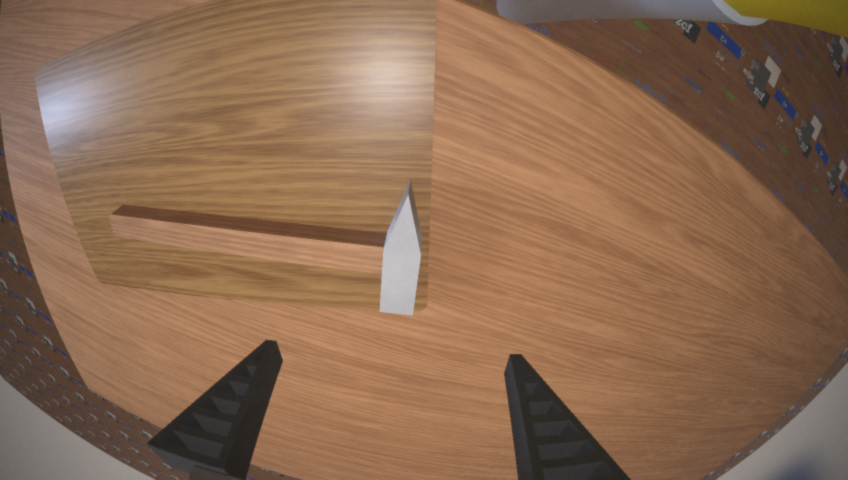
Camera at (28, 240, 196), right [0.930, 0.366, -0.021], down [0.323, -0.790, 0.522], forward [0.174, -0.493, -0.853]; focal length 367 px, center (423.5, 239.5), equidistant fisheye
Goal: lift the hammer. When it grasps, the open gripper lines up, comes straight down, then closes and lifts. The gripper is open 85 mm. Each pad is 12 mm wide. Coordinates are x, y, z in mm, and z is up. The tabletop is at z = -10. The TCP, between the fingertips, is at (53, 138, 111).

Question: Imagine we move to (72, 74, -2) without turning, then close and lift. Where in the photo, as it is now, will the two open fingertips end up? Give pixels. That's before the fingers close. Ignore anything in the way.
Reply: (344, 295) and (462, 300)

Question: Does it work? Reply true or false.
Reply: true
